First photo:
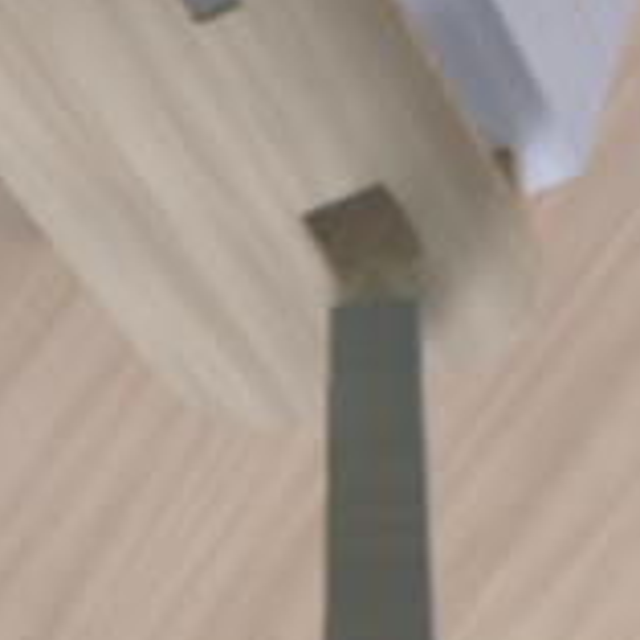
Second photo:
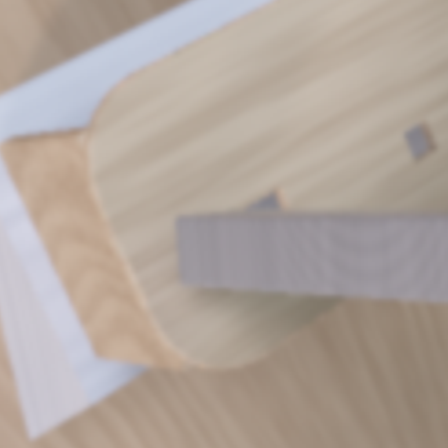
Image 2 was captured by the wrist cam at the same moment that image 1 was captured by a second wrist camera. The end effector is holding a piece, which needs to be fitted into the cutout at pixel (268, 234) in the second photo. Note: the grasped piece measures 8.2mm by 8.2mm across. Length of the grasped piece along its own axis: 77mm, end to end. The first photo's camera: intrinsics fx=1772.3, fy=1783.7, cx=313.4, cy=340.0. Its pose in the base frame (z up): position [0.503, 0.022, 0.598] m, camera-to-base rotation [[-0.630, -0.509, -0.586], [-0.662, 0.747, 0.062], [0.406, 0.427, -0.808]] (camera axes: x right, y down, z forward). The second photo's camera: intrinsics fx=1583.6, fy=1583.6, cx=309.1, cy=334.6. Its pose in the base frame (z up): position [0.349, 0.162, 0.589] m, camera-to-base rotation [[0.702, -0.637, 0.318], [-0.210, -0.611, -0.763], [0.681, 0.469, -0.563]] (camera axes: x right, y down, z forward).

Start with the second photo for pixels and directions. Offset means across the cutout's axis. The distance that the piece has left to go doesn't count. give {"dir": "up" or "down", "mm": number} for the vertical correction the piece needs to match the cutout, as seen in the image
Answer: {"dir": "up", "mm": 1.6}
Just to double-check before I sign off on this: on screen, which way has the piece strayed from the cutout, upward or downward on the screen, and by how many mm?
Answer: Downward, 1.6 mm
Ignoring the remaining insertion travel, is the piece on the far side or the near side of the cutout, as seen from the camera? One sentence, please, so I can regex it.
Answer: It is on the near side.
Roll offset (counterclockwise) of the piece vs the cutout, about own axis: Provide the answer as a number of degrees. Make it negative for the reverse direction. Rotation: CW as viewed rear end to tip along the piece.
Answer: -22
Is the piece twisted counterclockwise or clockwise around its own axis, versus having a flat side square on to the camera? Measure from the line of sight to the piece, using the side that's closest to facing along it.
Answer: counterclockwise
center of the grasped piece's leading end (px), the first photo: [377, 337]
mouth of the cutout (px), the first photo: [361, 235]
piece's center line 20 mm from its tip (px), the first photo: [380, 497]
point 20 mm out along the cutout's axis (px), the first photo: [359, 395]
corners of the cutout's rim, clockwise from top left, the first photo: [294, 218], [383, 182], [426, 252], [340, 285]
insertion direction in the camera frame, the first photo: [0.03, -0.67, 0.74]
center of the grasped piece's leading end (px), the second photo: [207, 247]
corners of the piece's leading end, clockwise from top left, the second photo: [174, 215], [233, 209], [238, 278], [180, 286]
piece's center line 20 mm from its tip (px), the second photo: [307, 250]
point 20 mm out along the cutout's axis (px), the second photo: [365, 234]
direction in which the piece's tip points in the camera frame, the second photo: [-0.59, -0.06, 0.80]
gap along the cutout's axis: 0.0021 m
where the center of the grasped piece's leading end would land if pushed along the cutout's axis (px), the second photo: [198, 247]
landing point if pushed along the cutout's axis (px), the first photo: [377, 321]
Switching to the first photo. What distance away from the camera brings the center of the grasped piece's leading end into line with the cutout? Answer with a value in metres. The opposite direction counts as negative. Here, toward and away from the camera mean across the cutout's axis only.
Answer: -0.0100
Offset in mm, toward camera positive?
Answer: -10.0 mm
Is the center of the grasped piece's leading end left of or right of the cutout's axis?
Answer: right
